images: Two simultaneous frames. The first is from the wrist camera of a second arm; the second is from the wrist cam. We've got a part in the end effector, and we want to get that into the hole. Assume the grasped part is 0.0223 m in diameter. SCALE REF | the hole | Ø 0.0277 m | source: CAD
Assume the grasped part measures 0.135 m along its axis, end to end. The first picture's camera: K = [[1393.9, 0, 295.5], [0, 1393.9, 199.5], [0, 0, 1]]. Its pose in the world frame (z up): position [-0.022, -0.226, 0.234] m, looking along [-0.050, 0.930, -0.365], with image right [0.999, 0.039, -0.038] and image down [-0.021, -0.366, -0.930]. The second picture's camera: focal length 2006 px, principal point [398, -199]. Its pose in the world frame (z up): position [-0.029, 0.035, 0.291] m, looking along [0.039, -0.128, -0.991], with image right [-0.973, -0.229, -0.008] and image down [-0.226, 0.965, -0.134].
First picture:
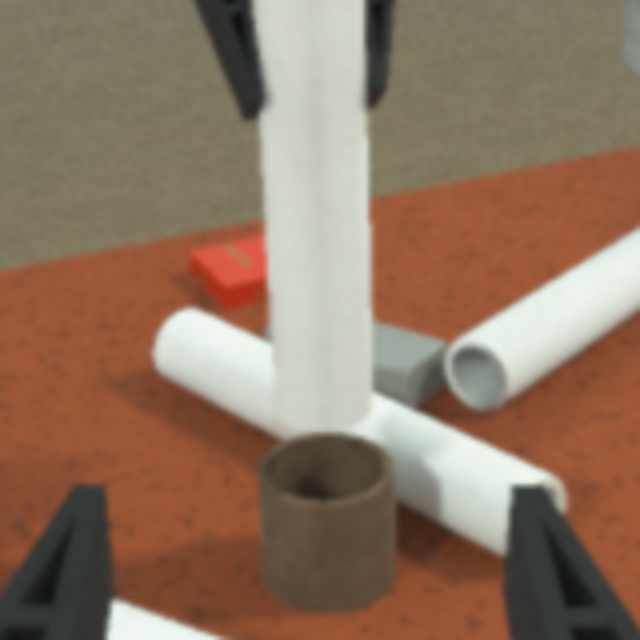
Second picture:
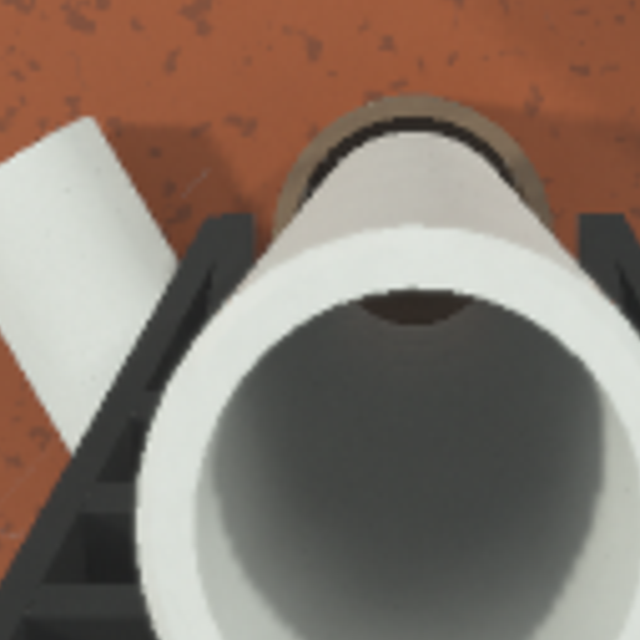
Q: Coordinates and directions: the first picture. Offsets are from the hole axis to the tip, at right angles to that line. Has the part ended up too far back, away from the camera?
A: No
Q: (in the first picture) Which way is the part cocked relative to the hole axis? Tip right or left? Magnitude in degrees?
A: 0 deg
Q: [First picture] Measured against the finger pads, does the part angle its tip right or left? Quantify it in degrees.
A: 0 deg
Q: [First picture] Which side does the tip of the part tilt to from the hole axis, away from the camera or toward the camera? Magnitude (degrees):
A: 0 deg
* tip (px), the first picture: [324, 406]
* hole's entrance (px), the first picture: [325, 467]
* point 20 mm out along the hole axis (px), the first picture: [323, 392]
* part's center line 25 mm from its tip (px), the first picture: [320, 307]
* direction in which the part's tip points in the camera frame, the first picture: [0.04, 0.93, 0.37]
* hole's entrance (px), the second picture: [412, 239]
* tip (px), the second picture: [413, 239]
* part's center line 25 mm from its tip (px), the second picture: [414, 261]
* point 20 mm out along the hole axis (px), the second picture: [412, 255]
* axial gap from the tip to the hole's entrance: 17 mm
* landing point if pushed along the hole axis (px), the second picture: [413, 227]
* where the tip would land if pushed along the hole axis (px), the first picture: [326, 470]
